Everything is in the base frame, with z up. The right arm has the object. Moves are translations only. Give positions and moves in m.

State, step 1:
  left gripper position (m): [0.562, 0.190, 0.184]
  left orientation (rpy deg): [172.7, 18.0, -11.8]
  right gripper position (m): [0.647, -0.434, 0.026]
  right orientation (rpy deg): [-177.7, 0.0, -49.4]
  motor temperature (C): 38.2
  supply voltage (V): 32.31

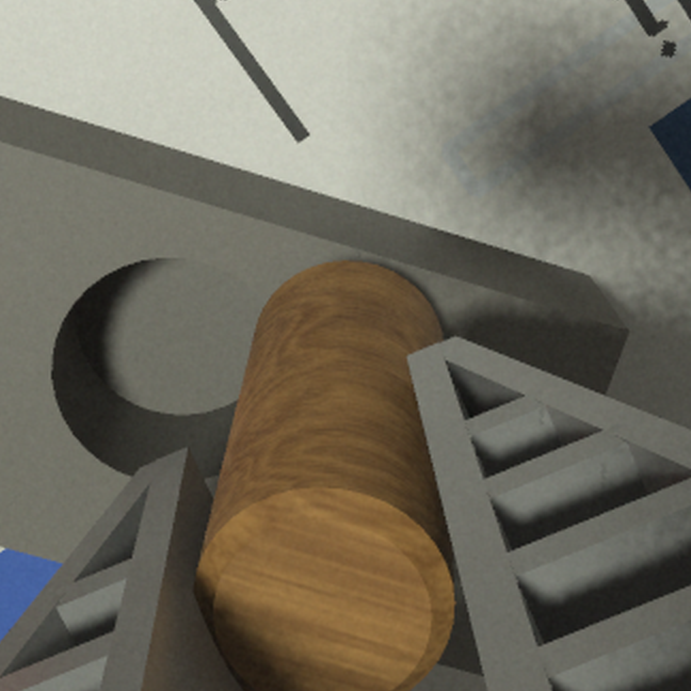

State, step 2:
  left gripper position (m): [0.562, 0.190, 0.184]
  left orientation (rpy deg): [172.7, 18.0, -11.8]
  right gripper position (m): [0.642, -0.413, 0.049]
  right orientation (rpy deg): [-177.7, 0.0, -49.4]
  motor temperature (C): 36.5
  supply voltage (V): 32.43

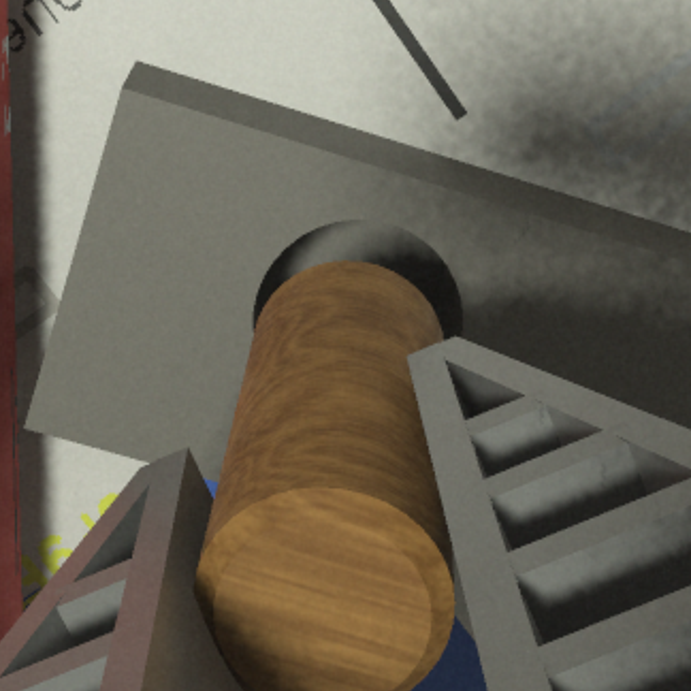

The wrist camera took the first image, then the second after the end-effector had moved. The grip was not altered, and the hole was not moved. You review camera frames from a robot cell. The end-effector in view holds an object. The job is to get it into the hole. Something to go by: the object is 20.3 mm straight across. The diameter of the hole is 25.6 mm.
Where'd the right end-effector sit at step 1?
[0.647, -0.434, 0.026]
